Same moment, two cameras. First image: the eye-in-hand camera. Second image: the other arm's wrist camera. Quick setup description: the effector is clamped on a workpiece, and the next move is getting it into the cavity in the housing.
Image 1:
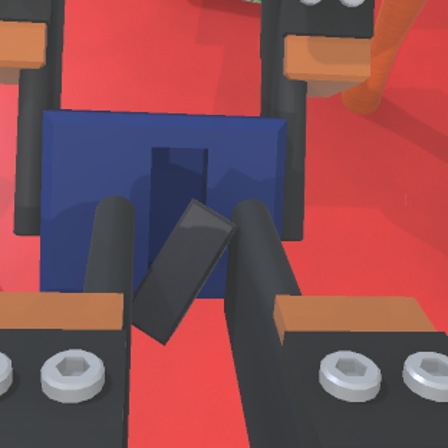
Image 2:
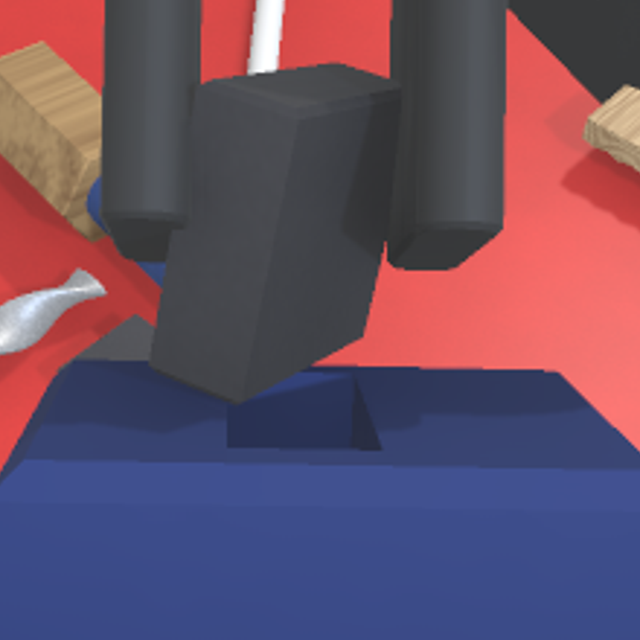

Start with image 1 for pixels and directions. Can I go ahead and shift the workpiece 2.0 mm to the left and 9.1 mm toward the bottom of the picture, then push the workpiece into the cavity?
No. That move goes the wrong way. Tilt the workpiece's rear end 9° to the right and 11° toward the bottom of the picture, pivoting on its leading end. Twist it 30° anticlockwise, as seen from its rear end. Move the workpiece 2.0 mm to the left and 9.1 mm toward the top of the picture. Then push it straight in.
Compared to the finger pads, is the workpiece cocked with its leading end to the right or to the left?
Right
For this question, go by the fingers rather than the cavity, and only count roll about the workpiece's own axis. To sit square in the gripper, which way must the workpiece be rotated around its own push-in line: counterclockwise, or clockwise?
It must be rotated counterclockwise, by 30 degrees.
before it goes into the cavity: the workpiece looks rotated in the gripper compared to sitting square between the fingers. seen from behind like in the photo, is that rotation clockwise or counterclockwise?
clockwise
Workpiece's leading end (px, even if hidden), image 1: [190, 264]
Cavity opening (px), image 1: [177, 211]
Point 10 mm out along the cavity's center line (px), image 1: [181, 221]
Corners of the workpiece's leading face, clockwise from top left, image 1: [202, 207], [234, 227], [177, 321], [145, 300]
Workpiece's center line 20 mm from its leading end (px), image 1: [179, 271]
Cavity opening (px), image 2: [297, 406]
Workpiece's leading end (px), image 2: [261, 357]
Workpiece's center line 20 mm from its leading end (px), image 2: [315, 100]
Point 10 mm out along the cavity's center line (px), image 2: [302, 265]
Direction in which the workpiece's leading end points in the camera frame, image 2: [-0.21, 0.90, 0.39]
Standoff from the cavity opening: 1.6 mm
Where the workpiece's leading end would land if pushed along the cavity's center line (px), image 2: [261, 377]
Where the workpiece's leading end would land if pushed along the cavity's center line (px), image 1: [189, 262]
